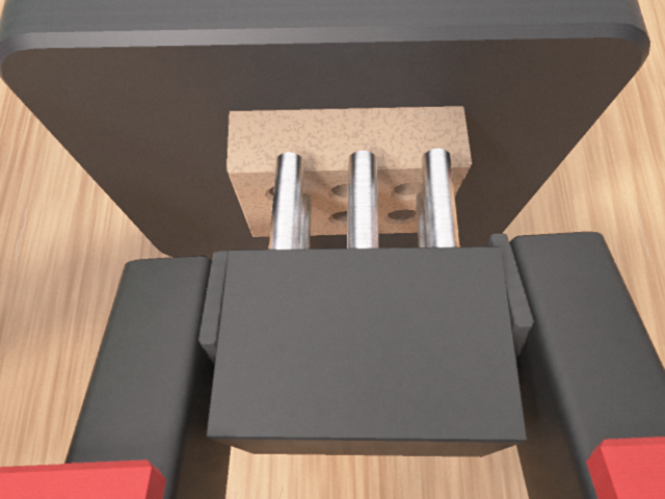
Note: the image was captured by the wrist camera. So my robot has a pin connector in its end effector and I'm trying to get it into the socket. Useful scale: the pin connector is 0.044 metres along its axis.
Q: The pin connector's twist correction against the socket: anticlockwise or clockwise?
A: The twist correction is clockwise.

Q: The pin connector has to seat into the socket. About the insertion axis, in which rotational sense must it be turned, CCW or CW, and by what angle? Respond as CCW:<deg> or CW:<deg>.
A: CW:4

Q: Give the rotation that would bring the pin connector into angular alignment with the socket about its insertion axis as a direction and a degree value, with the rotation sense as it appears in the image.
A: clockwise 4 deg

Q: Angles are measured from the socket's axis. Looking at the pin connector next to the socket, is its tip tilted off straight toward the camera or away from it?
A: Its tip is tilted off away from the camera.

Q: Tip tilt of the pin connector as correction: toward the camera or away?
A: As correction, the tip should be tilted 6° toward the camera.

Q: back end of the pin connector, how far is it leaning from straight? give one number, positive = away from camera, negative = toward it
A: -6°

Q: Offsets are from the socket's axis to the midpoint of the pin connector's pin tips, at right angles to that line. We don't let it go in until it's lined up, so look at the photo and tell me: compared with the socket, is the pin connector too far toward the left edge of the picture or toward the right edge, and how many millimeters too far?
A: Toward the right edge, 3.2 mm

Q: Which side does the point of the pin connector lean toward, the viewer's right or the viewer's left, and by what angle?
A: The viewer's right, 3°

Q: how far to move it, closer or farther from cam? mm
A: farther, 14.0 mm

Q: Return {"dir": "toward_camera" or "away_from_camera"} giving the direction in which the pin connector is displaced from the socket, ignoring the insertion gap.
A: {"dir": "toward_camera"}
